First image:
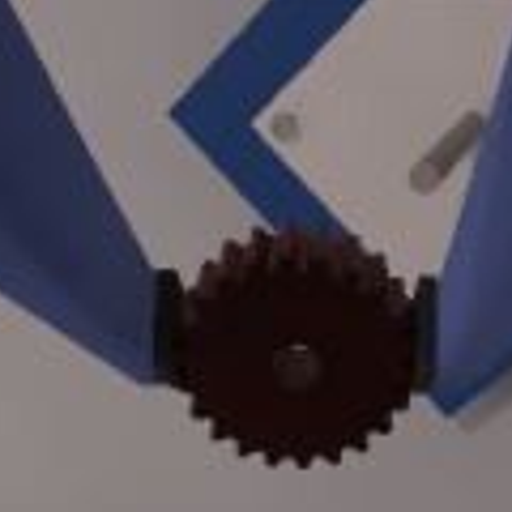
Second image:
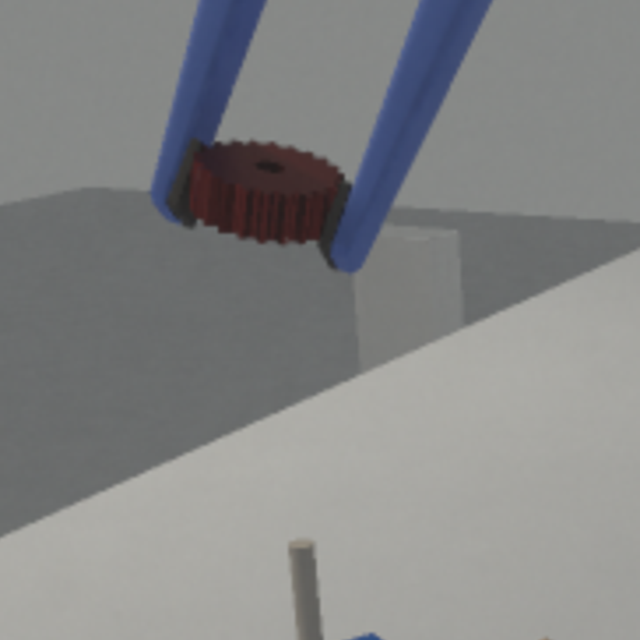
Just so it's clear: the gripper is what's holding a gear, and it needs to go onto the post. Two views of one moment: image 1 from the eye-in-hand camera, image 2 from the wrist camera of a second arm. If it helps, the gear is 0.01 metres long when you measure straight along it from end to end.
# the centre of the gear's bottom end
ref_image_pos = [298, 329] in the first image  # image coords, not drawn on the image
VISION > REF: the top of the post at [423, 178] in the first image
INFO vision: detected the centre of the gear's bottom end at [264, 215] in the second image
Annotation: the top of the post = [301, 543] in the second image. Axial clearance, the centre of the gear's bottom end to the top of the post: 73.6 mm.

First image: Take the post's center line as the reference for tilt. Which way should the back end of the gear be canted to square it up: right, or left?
It should be canted left.

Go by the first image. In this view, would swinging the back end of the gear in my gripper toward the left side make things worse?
No

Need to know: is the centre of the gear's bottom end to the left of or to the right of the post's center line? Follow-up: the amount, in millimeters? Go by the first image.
0.1 mm left

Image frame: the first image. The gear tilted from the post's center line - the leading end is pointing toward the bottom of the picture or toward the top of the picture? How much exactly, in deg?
8 deg up

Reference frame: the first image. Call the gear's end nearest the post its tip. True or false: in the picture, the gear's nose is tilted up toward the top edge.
True
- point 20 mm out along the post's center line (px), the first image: [397, 207]
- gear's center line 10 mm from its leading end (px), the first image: [295, 367]
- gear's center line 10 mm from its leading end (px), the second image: [269, 168]
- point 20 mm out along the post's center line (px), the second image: [292, 458]
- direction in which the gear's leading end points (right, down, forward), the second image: [-0.21, 0.85, 0.48]
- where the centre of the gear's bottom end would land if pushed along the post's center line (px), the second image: [297, 547]
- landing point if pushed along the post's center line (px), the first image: [422, 190]

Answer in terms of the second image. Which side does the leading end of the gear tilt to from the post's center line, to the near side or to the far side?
far side

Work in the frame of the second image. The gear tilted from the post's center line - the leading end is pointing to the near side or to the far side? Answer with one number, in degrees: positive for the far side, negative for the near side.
+13
